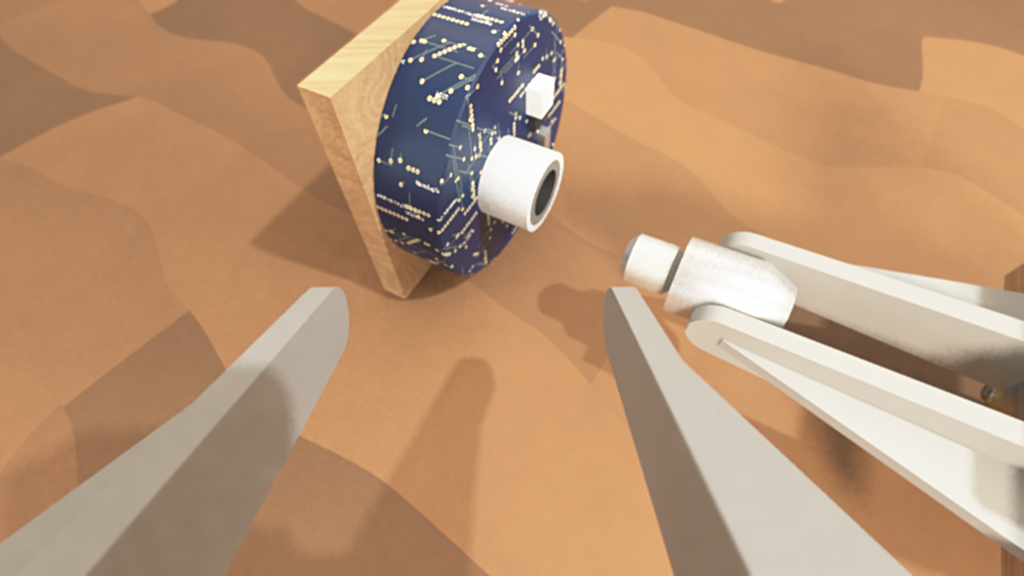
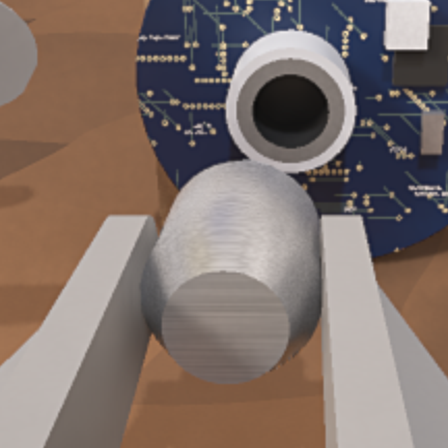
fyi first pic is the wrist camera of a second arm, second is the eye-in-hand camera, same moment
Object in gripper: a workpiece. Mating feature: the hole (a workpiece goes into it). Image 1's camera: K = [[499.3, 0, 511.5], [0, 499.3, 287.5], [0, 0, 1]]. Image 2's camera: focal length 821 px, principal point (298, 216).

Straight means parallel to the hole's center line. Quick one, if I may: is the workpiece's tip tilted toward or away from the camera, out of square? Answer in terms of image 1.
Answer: Away
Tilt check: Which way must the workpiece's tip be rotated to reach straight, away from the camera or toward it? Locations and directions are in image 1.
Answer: The tip must be rotated 3° toward the camera.
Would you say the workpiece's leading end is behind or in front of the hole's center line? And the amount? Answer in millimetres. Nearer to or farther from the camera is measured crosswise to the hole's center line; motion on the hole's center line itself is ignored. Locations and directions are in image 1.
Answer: 0 mm
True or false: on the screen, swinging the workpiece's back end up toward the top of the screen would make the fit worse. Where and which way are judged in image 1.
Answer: True
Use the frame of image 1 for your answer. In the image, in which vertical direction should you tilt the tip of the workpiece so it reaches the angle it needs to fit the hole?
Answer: Up
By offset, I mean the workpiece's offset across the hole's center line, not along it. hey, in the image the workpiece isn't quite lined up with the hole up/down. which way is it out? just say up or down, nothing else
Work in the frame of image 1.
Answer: down
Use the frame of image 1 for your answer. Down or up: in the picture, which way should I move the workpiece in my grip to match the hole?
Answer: up
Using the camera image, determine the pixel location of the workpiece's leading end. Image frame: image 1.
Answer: (626, 255)
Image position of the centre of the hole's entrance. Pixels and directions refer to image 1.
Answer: (545, 193)
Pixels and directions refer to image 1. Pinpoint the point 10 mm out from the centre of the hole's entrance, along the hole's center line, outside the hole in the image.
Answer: (578, 205)
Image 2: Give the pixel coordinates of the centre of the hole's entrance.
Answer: (290, 112)
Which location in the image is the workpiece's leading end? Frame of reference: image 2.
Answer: (251, 198)
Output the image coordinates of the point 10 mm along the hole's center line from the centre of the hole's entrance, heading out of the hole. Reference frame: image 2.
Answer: (290, 129)
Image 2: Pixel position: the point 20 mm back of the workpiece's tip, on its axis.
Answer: (240, 251)
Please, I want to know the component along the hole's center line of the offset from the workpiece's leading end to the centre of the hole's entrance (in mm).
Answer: 27 mm
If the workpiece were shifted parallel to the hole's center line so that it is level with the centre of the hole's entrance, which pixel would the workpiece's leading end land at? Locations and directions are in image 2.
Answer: (259, 140)
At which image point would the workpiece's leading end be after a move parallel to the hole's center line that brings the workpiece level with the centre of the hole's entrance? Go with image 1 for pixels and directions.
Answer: (535, 219)
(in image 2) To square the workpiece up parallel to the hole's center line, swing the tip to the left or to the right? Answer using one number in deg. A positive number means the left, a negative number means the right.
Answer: 1
